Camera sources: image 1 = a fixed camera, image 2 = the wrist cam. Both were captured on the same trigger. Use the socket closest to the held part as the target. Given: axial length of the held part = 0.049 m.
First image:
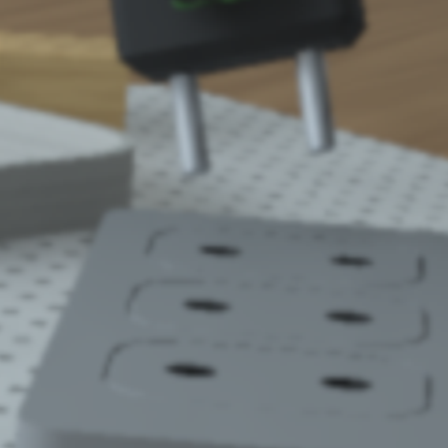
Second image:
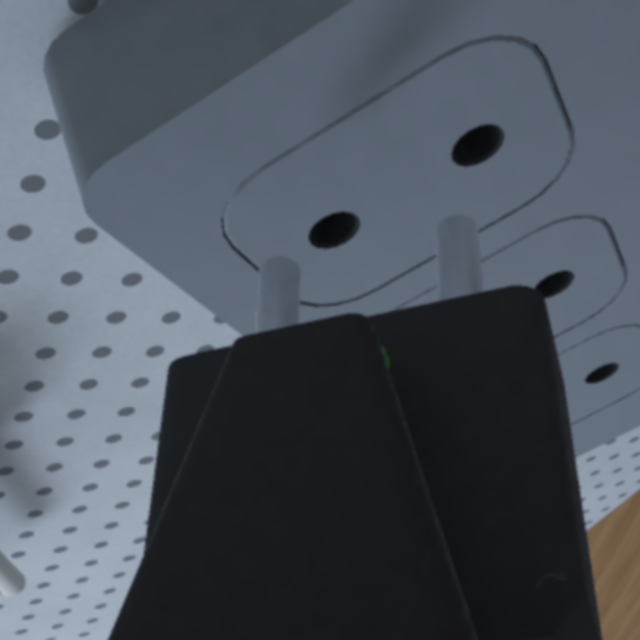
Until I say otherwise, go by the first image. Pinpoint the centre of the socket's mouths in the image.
(285, 256)
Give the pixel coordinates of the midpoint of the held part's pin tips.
(259, 163)
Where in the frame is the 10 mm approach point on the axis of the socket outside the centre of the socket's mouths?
(291, 187)
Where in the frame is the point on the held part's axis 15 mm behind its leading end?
(245, 62)
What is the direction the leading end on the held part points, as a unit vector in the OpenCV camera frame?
[0.14, 0.99, 0.00]
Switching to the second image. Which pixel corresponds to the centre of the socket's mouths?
(404, 189)
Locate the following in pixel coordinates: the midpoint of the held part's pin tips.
(366, 248)
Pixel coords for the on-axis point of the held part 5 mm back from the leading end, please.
(366, 283)
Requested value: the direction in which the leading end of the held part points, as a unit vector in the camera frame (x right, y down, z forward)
[0.00, -0.82, 0.57]
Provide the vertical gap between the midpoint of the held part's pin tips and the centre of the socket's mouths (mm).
11.4
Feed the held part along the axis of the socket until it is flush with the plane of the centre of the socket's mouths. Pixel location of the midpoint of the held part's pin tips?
(331, 167)
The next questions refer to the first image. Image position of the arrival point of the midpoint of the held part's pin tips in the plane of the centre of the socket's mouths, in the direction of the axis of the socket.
(253, 240)
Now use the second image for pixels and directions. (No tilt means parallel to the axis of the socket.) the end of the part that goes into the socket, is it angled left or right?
right
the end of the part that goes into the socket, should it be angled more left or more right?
left
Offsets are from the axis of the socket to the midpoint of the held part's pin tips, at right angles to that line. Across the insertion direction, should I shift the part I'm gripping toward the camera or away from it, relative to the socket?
I should shift it away from the camera.
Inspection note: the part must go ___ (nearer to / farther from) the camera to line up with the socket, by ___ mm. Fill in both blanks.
Farther from, 9.2 mm
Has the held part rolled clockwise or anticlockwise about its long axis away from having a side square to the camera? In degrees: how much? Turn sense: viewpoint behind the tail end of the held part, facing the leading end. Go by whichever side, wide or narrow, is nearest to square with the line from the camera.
16° anticlockwise
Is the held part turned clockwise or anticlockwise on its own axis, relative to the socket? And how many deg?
9° clockwise
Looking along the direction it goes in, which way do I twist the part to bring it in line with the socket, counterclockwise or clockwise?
Twist it 9° counterclockwise.
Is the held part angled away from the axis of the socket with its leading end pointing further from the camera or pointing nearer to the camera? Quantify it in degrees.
15° further
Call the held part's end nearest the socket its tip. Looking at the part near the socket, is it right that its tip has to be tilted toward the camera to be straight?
Yes
